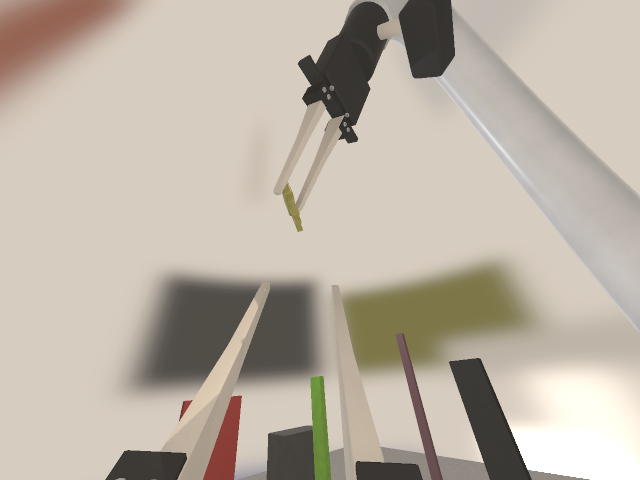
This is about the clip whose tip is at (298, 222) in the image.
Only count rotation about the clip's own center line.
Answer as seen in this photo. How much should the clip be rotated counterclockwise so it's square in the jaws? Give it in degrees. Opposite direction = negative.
30

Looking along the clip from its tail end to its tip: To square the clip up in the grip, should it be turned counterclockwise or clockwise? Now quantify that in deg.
30 degrees clockwise

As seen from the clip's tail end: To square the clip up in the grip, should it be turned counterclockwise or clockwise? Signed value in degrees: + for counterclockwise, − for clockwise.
-30
